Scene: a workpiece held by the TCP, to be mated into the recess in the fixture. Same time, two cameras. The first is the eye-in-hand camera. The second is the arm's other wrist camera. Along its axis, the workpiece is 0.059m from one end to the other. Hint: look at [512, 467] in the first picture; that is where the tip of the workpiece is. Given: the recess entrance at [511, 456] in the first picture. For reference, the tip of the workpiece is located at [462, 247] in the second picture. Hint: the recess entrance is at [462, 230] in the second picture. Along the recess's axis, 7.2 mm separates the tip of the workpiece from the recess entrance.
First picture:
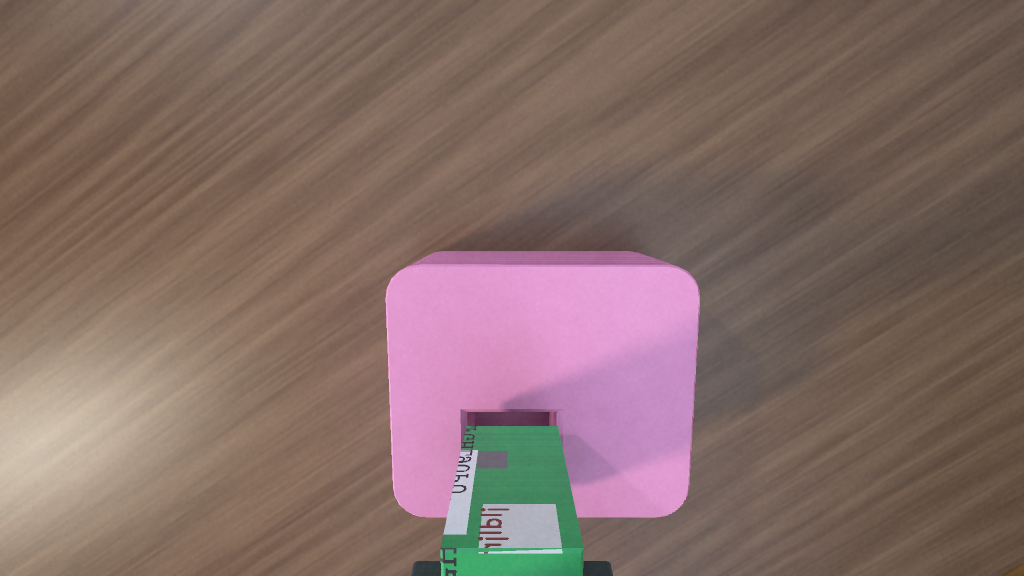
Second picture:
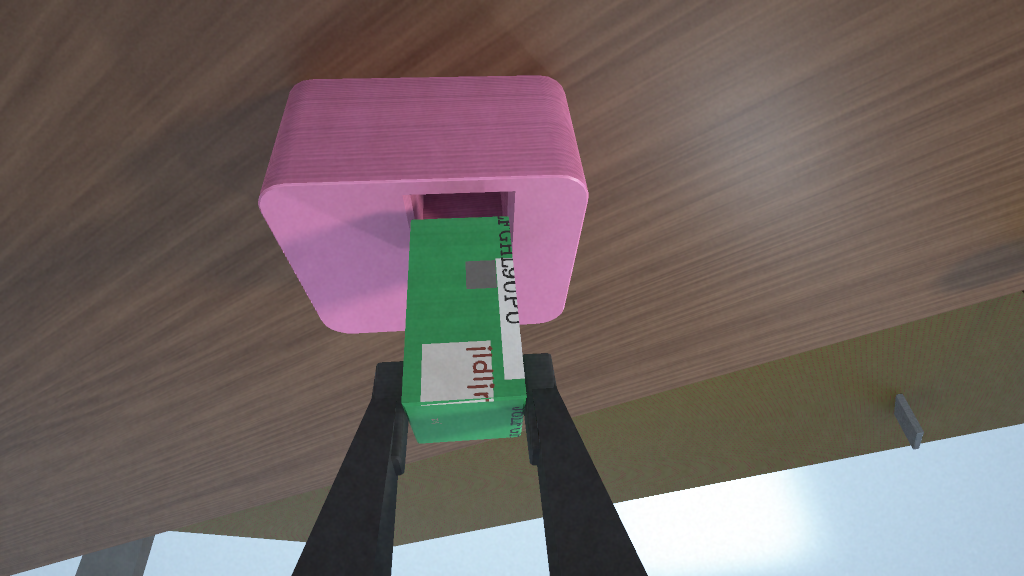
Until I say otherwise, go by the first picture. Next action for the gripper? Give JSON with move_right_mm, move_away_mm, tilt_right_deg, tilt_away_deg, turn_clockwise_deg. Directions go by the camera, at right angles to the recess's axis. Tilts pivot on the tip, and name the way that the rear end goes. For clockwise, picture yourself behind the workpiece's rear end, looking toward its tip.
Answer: {"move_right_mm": -0.1, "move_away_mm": 0.1, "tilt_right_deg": 0, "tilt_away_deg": 0, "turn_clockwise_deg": 0}
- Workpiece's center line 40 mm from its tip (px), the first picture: [512, 552]
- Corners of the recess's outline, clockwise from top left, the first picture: [466, 414], [557, 414], [556, 498], [467, 498]
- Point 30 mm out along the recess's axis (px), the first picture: [511, 510]
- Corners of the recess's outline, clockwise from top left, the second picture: [409, 199], [508, 196], [506, 256], [421, 260]
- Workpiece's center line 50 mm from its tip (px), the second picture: [466, 391]
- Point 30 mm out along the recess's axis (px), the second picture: [464, 305]
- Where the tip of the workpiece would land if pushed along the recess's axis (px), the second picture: [462, 230]
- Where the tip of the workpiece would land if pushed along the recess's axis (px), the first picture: [512, 456]
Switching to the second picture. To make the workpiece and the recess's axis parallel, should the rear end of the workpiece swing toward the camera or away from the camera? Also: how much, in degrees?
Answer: 0 deg
